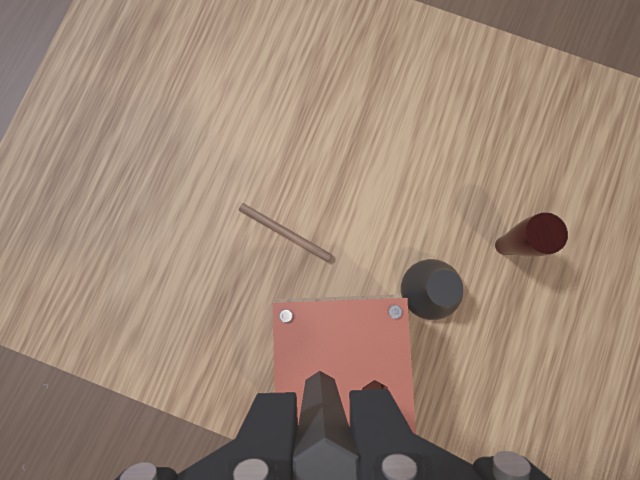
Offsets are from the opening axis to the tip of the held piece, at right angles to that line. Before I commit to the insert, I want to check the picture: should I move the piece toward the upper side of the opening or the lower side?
Move it toward the lower side in the picture.

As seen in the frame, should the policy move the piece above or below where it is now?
Below

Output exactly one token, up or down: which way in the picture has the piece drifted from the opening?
up

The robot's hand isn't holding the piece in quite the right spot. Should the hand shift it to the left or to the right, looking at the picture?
It should shift it to the right.

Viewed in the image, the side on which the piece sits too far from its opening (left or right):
Left

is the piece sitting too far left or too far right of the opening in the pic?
too far left

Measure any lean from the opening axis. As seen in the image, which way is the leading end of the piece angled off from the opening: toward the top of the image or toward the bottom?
bottom

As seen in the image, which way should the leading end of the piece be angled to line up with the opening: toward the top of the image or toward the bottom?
top

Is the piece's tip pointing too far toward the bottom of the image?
Yes
